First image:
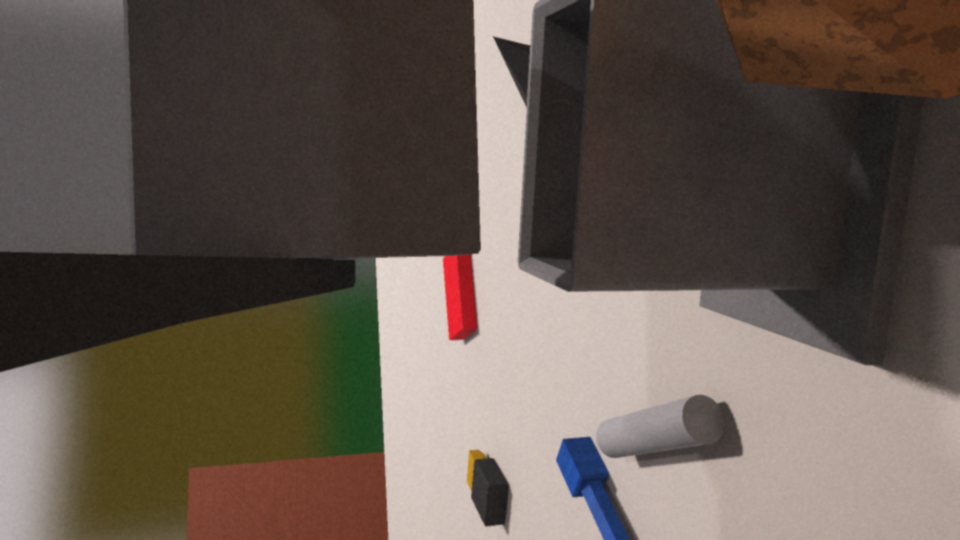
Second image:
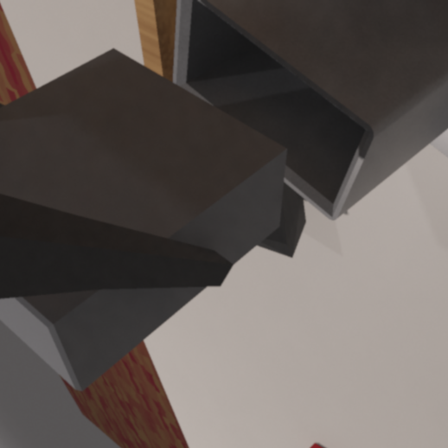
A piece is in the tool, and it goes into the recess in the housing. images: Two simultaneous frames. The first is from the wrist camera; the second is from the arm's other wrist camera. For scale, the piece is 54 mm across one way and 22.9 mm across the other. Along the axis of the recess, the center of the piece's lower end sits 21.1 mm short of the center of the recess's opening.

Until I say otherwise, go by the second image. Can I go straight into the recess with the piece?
No. Roll the piece 10° clockwise, as seen from its back end. Move the piece 1.8 mm toward the bottom of the picture. Then push it straight in.
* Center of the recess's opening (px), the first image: (551, 138)
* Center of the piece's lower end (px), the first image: (462, 127)
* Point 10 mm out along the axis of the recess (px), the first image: (509, 136)
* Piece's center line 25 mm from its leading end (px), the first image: (342, 123)
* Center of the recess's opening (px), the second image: (259, 106)
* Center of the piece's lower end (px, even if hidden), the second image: (198, 135)
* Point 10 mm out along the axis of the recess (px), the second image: (233, 123)
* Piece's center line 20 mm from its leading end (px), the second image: (136, 176)
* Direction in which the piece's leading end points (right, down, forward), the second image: [0.66, -0.61, 0.44]
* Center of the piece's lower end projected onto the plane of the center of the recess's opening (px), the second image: (257, 99)
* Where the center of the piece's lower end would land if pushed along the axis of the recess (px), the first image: (554, 133)

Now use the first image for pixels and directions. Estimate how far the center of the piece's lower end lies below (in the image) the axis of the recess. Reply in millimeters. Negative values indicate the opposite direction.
-1.2

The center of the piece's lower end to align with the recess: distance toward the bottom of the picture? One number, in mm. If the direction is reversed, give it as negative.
1.2

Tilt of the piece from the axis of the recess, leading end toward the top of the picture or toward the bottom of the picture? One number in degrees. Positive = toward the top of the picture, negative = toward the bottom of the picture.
2

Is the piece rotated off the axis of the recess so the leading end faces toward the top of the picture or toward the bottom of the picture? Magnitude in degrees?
2° up
